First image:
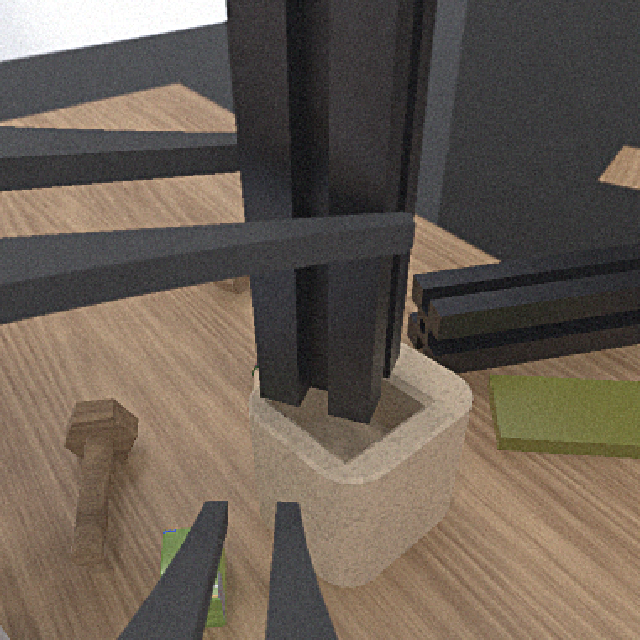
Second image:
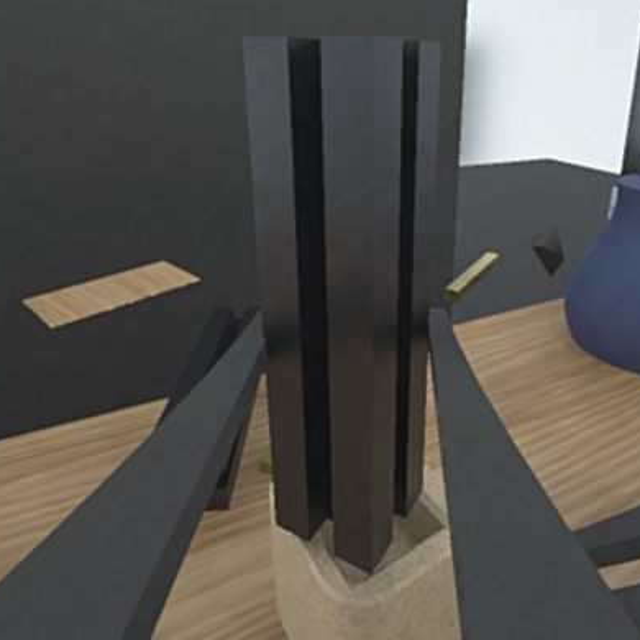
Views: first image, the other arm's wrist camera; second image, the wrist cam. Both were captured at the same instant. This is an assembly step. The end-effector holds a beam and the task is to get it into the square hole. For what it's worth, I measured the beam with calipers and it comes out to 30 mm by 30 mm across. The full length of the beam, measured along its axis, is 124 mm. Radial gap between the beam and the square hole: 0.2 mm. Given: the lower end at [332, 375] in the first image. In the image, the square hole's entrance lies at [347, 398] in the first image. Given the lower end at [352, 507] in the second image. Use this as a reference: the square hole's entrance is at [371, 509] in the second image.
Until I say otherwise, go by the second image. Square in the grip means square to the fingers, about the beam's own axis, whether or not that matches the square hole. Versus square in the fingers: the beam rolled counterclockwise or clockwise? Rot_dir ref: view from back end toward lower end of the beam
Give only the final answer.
clockwise
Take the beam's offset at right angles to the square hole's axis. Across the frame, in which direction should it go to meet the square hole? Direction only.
right
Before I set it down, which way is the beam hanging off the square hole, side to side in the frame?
Left
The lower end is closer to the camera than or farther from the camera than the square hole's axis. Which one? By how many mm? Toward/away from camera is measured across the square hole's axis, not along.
closer, 3.0 mm
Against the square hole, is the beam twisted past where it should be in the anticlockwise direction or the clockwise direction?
anticlockwise
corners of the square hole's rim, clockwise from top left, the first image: [269, 397], [347, 350], [426, 400], [346, 457]
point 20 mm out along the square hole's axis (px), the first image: [349, 340]
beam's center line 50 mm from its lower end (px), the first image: [334, 204]
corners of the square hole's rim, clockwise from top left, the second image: [300, 498], [384, 457], [445, 521], [353, 579]
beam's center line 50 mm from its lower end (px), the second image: [350, 350]
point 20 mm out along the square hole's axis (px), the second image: [371, 453]
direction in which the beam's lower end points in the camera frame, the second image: [-0.01, 0.95, 0.30]
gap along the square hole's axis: 4.3 mm
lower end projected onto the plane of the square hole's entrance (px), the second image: [352, 519]
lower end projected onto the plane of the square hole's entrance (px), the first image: [332, 387]
